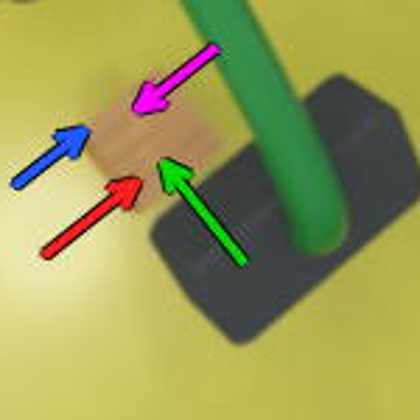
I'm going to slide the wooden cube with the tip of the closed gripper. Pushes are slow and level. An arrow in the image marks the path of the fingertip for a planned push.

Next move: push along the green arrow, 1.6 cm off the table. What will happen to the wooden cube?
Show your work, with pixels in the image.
The push goes from [242, 261] to [165, 164].
In the image, it goes mostly up.
The center of mass is at [147, 142].
The push's line passes through the center of mass.
Pushing up, through the center of mass, slides it with almost no turn.
Answer: It slides along with almost no turn.
